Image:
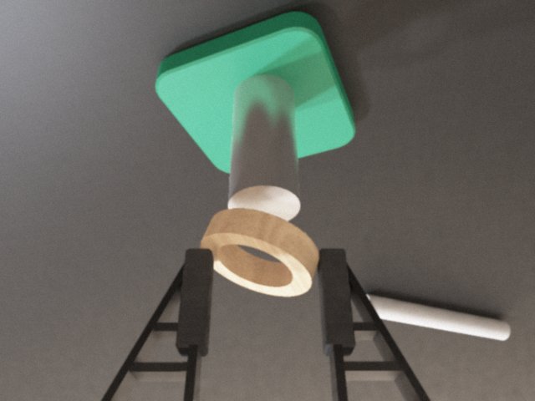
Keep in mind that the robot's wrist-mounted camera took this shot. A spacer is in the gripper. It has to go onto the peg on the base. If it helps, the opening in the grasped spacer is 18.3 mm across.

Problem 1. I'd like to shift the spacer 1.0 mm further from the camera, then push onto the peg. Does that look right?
No. Swing the spacer's back end 19° to the right, pivoting on its leading end. Then make that move, and guide it straight on.
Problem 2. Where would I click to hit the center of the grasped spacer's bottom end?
(264, 241)
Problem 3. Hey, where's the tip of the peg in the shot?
(264, 206)
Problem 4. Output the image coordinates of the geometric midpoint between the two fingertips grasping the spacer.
(265, 255)
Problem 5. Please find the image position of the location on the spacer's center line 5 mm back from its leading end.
(257, 260)
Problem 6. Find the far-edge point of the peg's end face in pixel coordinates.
(264, 225)
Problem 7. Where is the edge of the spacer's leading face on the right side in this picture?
(319, 258)
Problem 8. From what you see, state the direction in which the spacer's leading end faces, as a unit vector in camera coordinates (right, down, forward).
[0.32, -0.78, 0.53]
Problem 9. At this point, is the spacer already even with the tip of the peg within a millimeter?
No
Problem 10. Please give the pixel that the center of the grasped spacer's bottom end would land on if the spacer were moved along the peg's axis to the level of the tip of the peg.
(264, 204)
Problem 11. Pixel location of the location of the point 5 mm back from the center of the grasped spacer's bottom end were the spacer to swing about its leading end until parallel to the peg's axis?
(264, 260)
